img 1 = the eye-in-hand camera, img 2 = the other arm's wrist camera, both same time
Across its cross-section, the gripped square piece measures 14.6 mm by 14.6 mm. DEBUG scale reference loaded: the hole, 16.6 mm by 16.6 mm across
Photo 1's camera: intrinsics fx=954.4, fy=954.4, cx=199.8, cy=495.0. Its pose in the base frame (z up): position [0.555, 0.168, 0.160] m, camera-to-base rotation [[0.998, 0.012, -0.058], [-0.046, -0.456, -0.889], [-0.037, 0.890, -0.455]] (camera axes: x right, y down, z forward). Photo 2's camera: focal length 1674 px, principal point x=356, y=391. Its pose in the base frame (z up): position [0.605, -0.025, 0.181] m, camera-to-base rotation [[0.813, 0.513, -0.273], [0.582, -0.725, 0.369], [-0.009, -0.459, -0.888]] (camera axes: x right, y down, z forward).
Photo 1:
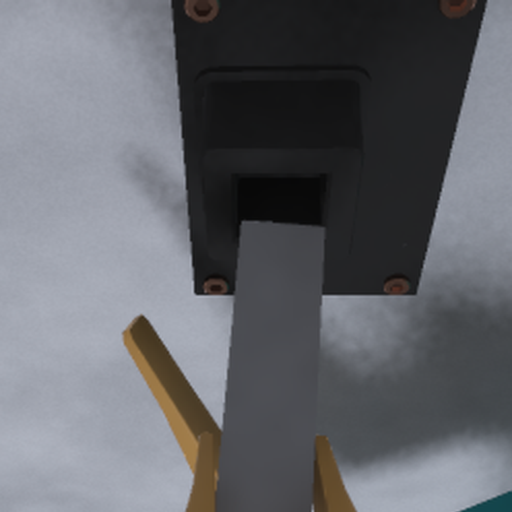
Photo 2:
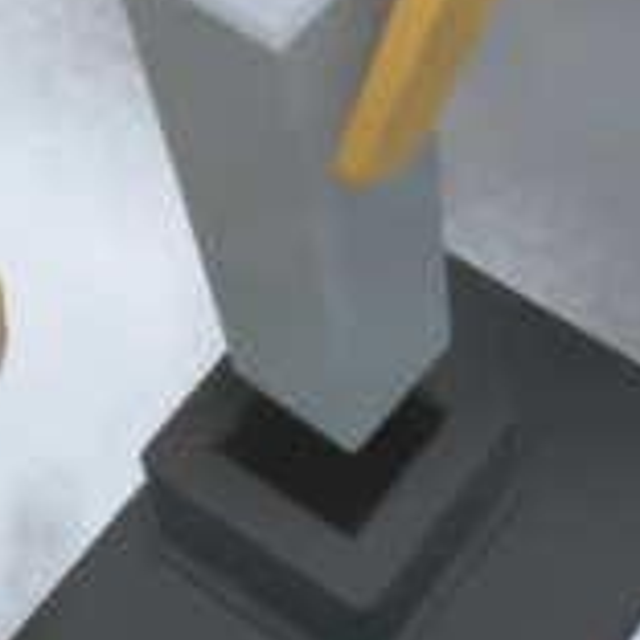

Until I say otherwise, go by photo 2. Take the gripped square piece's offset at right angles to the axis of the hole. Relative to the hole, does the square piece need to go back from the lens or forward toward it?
Forward toward the lens, 2 mm.
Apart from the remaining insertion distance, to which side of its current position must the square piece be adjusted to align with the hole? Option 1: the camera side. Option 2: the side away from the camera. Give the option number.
1
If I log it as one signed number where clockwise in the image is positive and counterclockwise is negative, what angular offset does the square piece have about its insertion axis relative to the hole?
3.4°
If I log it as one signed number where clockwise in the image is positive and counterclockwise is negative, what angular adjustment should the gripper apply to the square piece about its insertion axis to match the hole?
-3.4°
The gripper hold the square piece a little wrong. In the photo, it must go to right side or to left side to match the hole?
Left side
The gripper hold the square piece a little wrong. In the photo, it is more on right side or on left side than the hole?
Right side
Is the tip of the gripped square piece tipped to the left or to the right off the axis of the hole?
Right
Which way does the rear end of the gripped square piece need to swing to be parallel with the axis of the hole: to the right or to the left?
Right
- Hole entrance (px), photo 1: x=280, y=209
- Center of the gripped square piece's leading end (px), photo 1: x=279, y=247
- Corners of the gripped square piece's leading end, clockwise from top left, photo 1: x=245, y=220, x=320, y=226, x=311, y=273, x=242, y=267
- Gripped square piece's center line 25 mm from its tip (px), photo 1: x=271, y=365
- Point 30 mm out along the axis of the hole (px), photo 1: x=280, y=339
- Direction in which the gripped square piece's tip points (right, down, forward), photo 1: [0.09, -0.90, 0.42]
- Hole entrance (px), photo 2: x=332, y=428
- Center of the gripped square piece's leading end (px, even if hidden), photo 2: x=342, y=360
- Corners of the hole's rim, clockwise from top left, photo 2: x=314, y=329, x=447, y=411, x=351, y=535, x=216, y=446
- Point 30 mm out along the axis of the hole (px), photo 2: x=325, y=273
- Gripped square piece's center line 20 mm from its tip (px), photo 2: x=322, y=248
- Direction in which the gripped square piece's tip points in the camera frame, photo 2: [0.08, 0.46, 0.89]
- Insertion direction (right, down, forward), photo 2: [0.01, 0.46, 0.89]
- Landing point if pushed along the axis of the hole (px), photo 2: x=344, y=412
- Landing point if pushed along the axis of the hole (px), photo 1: x=279, y=201
